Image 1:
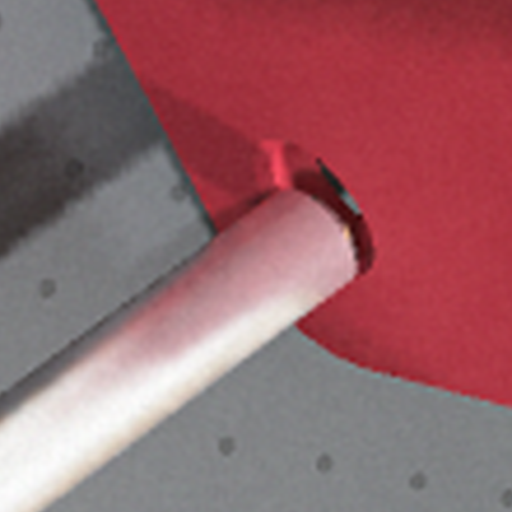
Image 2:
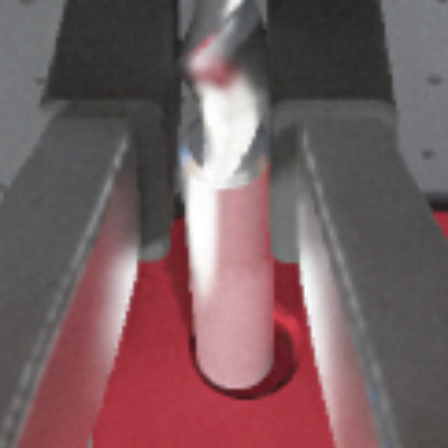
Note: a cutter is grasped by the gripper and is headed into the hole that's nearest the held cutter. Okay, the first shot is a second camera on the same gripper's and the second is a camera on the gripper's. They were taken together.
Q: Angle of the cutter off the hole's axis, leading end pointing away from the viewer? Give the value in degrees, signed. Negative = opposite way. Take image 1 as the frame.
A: 0
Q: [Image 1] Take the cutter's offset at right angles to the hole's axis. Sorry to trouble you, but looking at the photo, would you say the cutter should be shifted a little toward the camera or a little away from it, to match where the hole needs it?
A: away
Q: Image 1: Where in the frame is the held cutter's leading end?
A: (322, 229)
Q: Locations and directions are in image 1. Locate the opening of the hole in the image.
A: (312, 207)
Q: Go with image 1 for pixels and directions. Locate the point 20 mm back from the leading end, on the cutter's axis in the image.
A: (121, 378)
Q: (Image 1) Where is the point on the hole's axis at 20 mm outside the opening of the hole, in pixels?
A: (113, 354)
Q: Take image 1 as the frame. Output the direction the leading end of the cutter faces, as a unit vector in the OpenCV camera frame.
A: [0.81, -0.55, 0.21]
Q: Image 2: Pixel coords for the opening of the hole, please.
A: (246, 344)
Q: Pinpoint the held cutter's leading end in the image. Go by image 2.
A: (235, 355)
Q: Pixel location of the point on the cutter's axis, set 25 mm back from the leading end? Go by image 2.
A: (230, 236)
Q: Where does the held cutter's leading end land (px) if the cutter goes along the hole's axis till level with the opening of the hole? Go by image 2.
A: (236, 359)
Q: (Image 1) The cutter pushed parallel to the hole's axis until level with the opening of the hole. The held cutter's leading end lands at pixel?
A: (332, 221)
